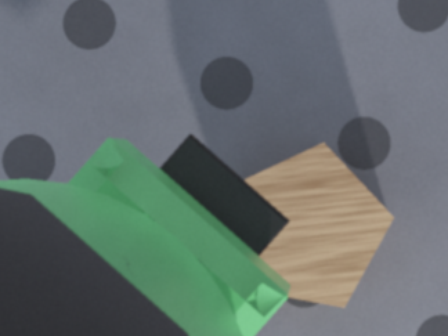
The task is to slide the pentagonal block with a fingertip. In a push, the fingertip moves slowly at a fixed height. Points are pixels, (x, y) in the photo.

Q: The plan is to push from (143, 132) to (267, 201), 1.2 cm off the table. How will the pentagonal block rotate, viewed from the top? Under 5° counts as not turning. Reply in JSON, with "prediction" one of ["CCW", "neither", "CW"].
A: {"prediction": "neither"}

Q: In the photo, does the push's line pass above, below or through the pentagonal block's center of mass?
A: Through it

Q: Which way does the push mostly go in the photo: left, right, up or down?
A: right
